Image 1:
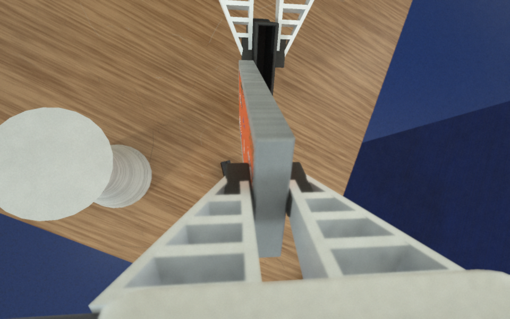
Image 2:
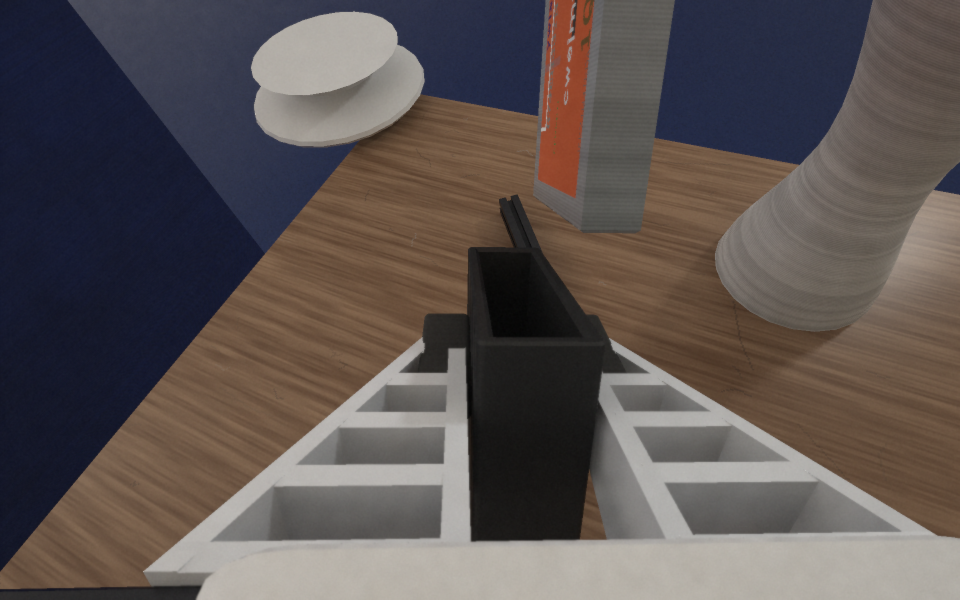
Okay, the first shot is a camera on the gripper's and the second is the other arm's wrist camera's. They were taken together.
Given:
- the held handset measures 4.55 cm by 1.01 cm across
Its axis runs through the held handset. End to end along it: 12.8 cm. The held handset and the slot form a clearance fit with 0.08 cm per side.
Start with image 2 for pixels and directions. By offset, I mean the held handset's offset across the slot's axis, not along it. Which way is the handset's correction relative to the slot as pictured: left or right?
Left
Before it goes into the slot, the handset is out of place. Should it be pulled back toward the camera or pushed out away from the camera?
Pulled back
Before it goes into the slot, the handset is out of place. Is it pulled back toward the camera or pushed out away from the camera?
Pushed out
